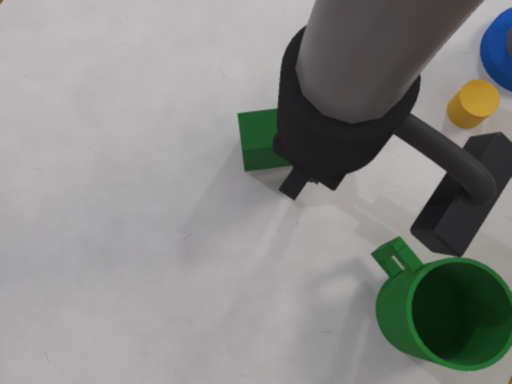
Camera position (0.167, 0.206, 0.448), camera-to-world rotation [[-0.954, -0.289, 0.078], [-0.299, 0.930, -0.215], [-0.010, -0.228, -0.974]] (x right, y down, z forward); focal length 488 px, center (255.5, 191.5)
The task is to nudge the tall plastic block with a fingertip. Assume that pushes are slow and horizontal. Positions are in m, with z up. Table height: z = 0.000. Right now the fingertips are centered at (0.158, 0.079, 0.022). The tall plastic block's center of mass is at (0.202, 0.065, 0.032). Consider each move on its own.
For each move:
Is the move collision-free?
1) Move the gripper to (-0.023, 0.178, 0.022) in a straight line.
No.
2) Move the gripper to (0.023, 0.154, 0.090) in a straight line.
No.
